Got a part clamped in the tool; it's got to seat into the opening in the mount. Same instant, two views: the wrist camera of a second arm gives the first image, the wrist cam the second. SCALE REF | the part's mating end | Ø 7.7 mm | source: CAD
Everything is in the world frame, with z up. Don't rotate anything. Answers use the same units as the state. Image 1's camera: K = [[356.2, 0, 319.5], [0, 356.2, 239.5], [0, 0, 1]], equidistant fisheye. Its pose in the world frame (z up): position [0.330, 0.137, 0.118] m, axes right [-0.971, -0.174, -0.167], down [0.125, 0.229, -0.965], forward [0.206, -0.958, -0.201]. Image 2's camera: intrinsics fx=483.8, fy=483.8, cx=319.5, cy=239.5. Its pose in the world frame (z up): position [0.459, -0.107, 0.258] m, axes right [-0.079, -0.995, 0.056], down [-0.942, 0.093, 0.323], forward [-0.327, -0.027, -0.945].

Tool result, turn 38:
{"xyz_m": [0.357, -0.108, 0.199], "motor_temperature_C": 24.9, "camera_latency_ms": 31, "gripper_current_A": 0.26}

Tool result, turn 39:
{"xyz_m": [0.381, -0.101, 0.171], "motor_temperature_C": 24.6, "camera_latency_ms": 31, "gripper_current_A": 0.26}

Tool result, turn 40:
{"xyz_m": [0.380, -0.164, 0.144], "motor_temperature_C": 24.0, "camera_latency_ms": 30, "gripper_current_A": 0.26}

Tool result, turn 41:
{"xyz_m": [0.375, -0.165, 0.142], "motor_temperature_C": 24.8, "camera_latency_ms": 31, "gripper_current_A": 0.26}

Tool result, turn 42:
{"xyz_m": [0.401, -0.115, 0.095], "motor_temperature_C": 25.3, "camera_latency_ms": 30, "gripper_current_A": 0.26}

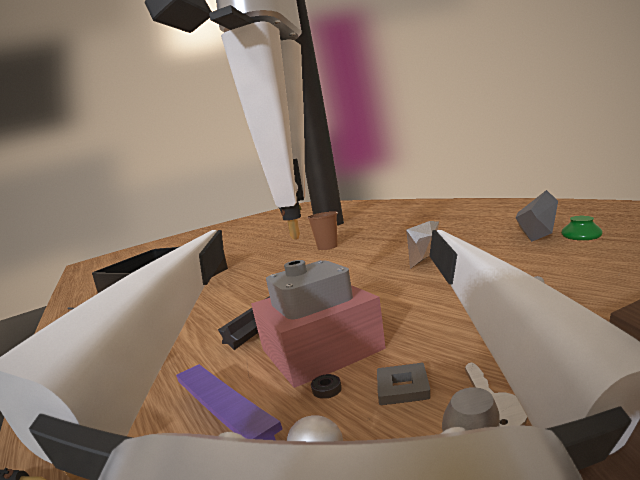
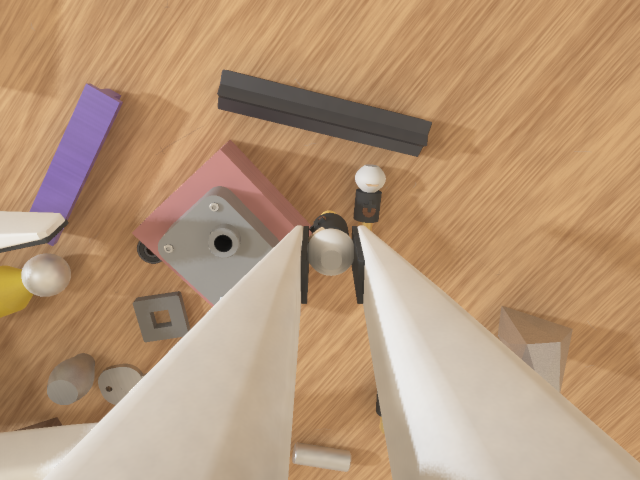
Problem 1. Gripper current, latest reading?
0.26 A
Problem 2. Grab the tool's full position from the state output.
[0.401, -0.115, 0.095]
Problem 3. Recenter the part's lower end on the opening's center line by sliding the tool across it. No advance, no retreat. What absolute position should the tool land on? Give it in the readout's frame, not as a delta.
[0.392, -0.070, 0.095]
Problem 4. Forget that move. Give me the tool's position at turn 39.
[0.381, -0.101, 0.171]
